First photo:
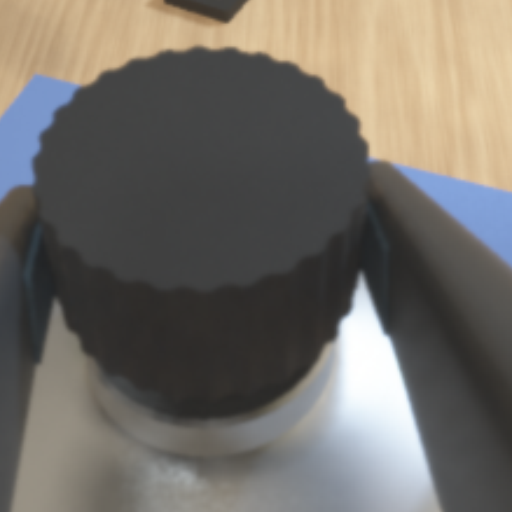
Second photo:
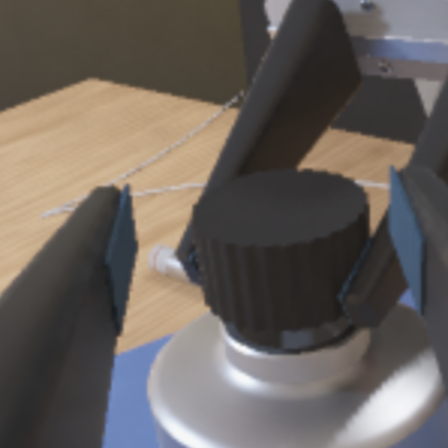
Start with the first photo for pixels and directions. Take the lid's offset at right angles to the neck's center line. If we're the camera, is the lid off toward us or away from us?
away from us
